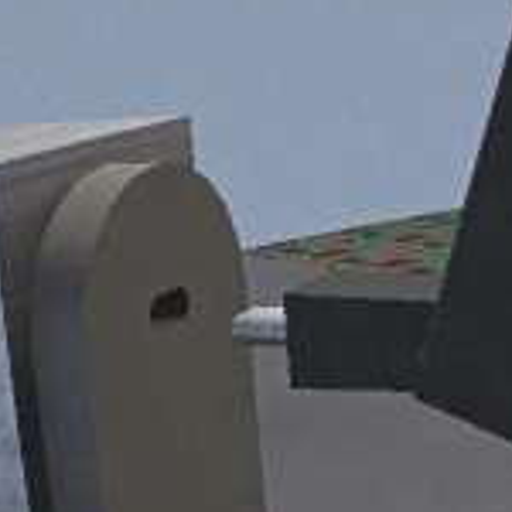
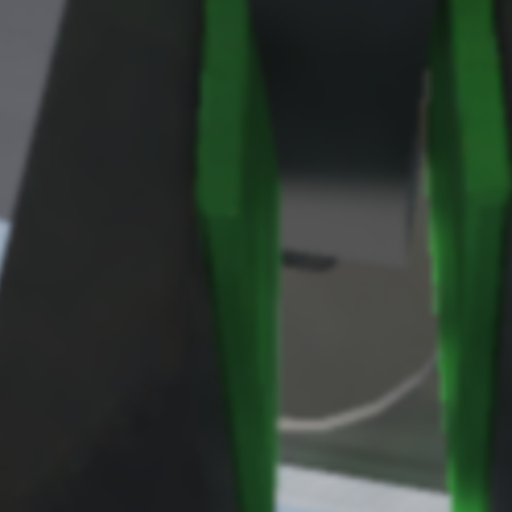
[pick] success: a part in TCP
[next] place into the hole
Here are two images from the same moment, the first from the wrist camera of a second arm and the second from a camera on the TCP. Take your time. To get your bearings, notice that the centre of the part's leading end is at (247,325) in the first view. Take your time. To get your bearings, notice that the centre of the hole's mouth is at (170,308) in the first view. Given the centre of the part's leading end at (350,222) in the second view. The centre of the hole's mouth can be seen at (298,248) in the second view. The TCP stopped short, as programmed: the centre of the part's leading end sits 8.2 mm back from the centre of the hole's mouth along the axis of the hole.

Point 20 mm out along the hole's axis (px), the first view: (426,314)
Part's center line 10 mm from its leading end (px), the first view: (380,330)
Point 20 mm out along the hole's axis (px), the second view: (283,163)
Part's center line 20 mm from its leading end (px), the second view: (350,121)
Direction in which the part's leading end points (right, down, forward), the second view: [-0.03, 0.41, 0.91]
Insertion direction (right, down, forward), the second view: [-0.02, 0.41, 0.91]
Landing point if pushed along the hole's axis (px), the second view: (351,253)
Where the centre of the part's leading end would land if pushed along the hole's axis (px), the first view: (145,323)
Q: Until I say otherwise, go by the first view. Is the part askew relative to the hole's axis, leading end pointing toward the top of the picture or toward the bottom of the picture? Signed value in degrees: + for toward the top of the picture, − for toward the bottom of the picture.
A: 0.5
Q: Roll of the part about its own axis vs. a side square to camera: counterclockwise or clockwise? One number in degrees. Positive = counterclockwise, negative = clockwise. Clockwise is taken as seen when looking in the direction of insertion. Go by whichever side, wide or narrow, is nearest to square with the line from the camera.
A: 15.3
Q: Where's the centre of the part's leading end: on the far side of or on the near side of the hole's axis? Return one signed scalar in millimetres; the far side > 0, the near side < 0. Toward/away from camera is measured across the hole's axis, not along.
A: -3.2
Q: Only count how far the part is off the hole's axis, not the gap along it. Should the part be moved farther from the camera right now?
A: Yes
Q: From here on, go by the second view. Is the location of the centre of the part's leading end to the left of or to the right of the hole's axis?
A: Right
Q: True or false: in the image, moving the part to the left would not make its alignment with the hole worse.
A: True
